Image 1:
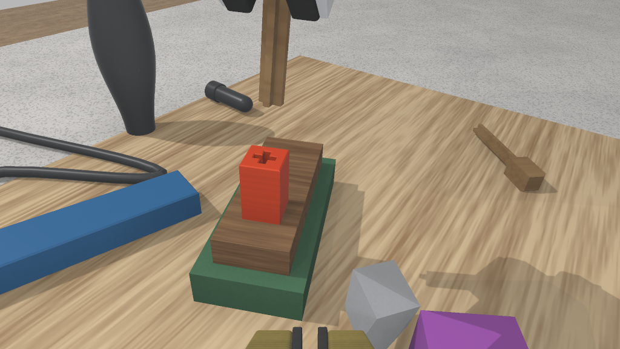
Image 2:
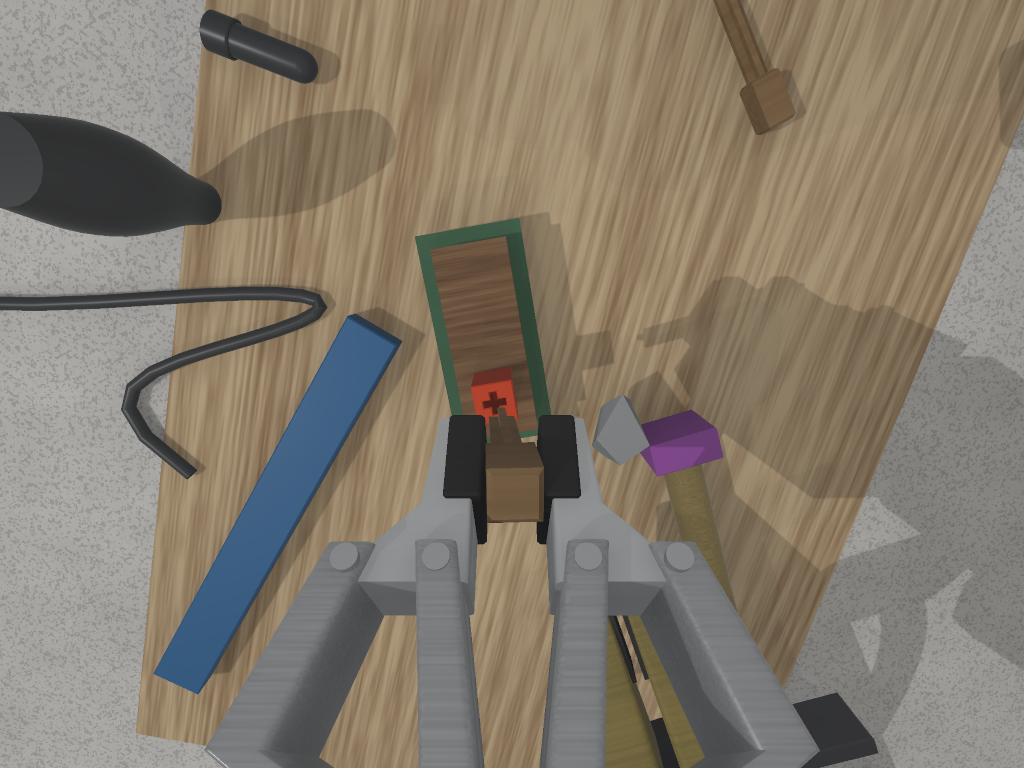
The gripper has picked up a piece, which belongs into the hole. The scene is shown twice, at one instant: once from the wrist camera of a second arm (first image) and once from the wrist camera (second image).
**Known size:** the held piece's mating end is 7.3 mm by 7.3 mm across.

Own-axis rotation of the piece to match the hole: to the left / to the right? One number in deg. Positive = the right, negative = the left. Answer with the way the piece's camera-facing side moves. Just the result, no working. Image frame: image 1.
9.8
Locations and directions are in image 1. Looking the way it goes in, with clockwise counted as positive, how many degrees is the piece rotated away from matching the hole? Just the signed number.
+9.8
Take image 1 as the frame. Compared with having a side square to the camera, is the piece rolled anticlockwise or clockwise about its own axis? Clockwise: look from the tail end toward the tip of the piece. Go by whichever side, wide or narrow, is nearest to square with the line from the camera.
clockwise
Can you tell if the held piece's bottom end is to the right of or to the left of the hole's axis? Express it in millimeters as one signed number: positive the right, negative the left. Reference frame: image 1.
2
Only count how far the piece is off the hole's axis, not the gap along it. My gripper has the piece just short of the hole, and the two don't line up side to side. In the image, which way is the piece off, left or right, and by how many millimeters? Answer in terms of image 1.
Right, 2 mm
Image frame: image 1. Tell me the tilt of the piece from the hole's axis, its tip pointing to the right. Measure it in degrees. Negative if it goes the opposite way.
-3.7
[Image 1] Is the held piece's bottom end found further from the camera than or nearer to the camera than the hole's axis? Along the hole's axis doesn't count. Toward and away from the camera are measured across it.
nearer
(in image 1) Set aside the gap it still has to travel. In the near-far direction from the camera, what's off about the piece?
It's too near the camera.
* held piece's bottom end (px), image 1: [271, 103]
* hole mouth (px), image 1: [264, 156]
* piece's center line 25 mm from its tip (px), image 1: [276, 15]
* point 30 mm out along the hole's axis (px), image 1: [263, 67]
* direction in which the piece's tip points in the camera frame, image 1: [-0.11, 0.84, 0.53]
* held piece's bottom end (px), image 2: [501, 419]
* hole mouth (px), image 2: [494, 403]
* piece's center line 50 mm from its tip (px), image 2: [513, 482]
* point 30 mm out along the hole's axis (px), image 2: [492, 432]
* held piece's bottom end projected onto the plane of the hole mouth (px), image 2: [501, 402]
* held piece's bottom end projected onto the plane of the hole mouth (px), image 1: [271, 157]
